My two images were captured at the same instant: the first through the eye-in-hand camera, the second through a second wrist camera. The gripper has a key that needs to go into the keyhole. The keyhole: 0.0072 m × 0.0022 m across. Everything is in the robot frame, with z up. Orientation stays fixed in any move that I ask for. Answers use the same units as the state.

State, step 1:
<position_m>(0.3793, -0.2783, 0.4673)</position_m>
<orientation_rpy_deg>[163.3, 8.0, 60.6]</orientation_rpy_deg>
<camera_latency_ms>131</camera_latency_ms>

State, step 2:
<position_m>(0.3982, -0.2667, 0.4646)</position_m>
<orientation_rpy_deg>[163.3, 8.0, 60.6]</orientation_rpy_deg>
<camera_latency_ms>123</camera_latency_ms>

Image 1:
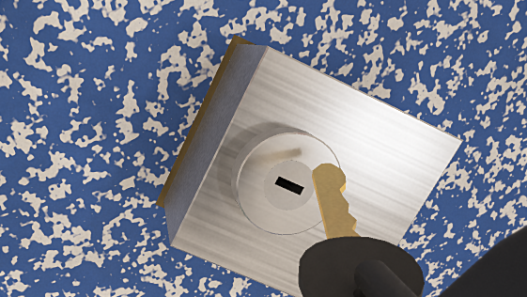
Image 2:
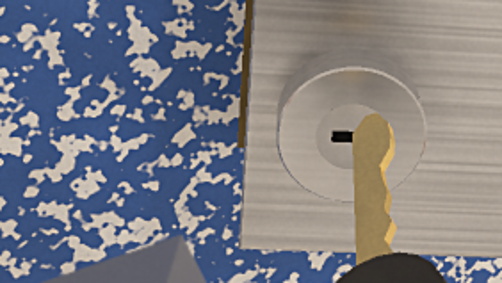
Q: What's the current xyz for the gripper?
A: (0.3982, -0.2667, 0.4646)
